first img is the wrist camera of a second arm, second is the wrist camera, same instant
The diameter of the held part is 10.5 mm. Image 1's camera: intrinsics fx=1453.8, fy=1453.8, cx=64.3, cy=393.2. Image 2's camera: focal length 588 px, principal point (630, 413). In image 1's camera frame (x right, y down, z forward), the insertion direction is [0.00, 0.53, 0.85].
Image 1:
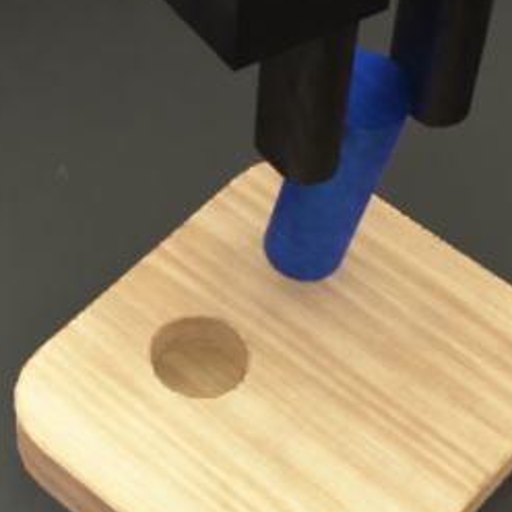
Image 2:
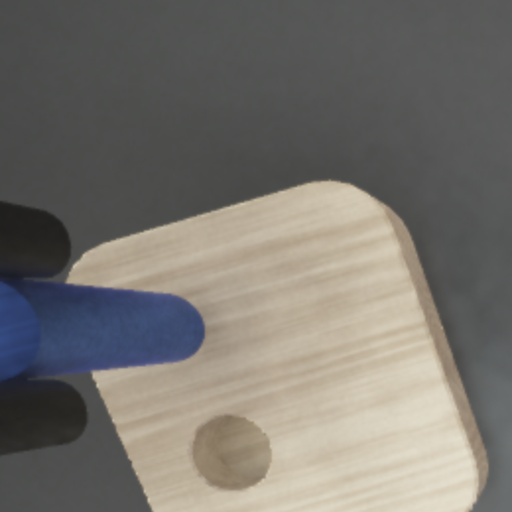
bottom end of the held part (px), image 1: (303, 246)
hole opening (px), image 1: (199, 355)
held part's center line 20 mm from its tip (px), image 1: (339, 157)
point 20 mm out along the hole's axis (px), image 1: (214, 256)
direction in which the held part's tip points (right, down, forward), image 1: [-0.06, 0.42, 0.91]
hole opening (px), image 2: (231, 453)
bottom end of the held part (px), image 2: (166, 328)
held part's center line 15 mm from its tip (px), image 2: (99, 328)
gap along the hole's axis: 1.8 mm
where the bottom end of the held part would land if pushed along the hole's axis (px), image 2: (174, 328)
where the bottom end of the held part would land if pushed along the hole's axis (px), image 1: (301, 254)
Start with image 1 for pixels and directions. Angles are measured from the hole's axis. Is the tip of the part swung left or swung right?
It's swung left.
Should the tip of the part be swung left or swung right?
It should be swung right.
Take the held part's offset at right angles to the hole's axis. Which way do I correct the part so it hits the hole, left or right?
left
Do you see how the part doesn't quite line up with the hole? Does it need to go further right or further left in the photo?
It needs to go further left.
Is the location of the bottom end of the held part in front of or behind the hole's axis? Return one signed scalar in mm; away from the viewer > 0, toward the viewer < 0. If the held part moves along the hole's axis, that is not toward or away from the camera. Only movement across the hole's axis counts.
18.2
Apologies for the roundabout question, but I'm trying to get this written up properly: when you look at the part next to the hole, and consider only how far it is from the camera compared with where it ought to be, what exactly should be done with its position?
Move it closer to the camera
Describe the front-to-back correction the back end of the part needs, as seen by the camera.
Leaning away from the camera
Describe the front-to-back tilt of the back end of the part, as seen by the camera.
Leaning toward the camera
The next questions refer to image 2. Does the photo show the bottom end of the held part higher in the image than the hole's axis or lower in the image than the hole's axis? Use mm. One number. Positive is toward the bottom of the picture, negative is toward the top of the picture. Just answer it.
-20.6
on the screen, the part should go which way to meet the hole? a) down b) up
a
